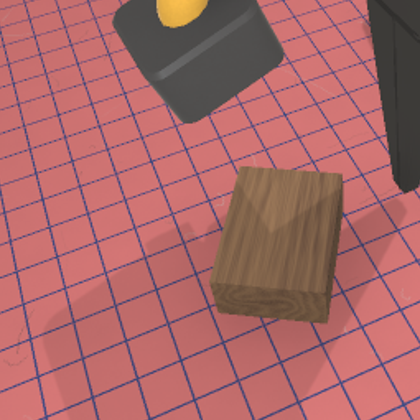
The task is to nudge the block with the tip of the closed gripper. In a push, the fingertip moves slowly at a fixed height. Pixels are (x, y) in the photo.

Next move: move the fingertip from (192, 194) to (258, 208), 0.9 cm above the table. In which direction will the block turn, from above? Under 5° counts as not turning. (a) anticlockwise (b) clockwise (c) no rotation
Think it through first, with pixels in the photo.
In the photo, it goes mostly right.
The center of mass is at (281, 241). Projected to the push's height, it's at (282, 246).
The push's line passes above the center of mass.
Pushing right, above the center of mass, turns it clockwise.
Answer: b
